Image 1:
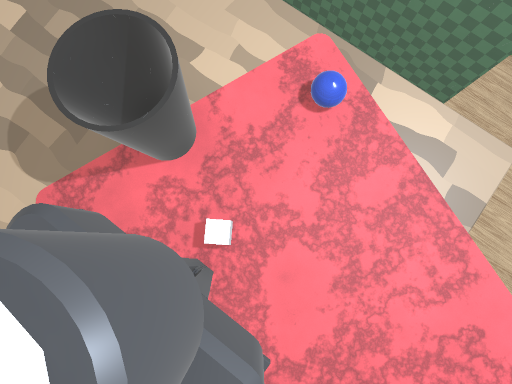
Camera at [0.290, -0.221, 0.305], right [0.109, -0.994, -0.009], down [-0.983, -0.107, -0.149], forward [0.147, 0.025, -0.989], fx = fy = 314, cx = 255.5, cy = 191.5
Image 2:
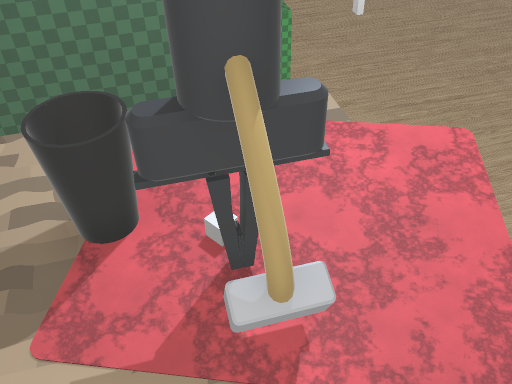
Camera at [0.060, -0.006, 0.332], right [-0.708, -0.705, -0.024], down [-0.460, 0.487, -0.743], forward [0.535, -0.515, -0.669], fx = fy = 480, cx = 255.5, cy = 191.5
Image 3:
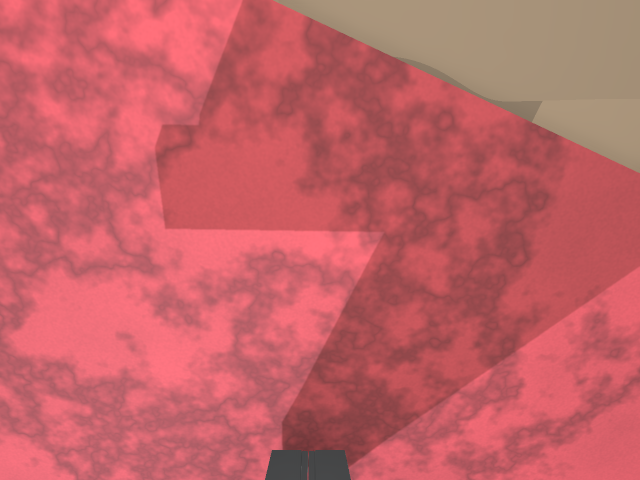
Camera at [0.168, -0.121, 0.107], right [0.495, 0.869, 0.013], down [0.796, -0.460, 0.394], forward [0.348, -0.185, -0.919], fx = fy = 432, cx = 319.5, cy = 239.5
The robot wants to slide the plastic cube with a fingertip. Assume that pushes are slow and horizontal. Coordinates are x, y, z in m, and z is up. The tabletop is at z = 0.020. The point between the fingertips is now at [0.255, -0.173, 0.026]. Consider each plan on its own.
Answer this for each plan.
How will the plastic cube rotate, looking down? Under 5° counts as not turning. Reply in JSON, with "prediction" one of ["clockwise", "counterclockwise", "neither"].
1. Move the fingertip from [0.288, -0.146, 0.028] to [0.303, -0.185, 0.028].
{"prediction": "clockwise"}
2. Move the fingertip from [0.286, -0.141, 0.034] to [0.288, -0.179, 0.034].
{"prediction": "counterclockwise"}
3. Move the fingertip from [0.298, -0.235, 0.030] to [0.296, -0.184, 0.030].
{"prediction": "counterclockwise"}
